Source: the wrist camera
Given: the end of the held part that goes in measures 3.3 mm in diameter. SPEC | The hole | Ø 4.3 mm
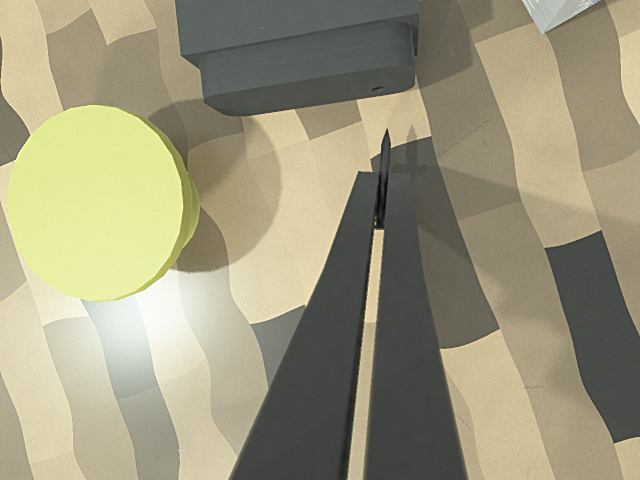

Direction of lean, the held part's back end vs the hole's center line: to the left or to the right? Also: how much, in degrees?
left, 10°
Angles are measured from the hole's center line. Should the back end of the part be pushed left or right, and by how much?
Right, 10°
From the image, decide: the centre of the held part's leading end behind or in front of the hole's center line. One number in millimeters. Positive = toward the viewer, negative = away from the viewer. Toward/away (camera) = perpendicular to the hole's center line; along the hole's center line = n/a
+0.6
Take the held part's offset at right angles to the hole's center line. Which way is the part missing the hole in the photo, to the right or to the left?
It's missing it to the right.
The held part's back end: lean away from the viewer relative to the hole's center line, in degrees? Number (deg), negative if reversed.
-5
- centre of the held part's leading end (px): (387, 128)
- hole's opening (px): (379, 89)
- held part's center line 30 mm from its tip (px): (380, 216)
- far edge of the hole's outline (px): (379, 90)
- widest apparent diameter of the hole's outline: 13 px
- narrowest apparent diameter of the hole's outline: 4 px
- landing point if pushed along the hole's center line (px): (383, 88)
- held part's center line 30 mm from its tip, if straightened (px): (396, 216)
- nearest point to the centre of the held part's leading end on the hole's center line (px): (383, 129)
